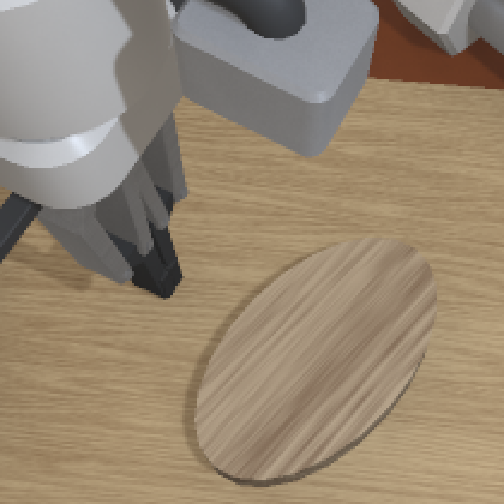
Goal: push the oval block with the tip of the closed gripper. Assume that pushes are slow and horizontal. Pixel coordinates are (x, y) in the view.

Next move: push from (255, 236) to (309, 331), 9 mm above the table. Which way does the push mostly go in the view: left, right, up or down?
down

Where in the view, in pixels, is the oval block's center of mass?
(320, 357)

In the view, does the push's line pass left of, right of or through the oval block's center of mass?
Through it

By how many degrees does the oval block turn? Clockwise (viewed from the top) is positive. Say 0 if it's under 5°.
0
